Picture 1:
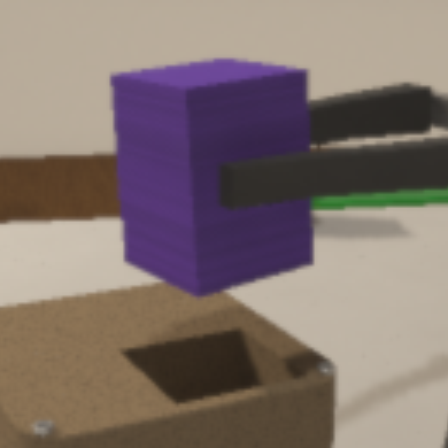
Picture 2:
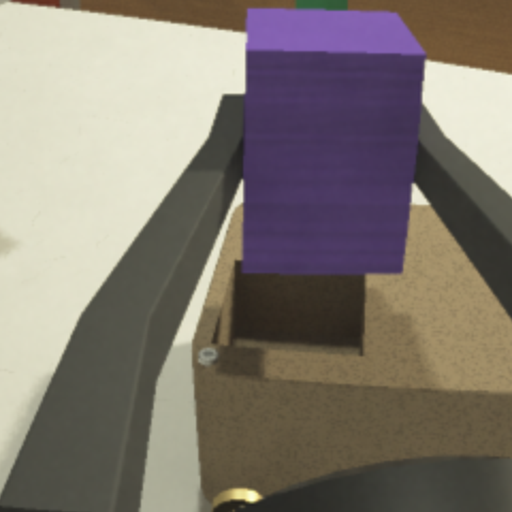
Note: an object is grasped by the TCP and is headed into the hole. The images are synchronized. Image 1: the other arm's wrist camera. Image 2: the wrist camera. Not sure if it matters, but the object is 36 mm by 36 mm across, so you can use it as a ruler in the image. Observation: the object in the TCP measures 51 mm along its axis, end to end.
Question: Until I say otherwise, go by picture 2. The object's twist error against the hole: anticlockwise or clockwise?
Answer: The twist error is anticlockwise.
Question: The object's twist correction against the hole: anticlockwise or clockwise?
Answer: The twist correction is clockwise.
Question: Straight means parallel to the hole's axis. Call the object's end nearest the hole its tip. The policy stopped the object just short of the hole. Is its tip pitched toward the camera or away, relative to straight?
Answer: Its tip is pitched toward the camera.
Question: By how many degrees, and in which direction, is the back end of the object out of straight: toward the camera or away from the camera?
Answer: 3°, away from the camera
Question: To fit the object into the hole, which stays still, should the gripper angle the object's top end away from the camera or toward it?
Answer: Angle the top end 3 degrees toward the camera.
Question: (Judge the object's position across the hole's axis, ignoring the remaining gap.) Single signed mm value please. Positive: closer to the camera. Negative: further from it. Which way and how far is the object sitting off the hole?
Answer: 5.1
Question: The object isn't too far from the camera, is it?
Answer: No, it isn't.
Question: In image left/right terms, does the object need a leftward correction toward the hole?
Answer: Yes
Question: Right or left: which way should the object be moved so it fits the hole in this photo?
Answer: left
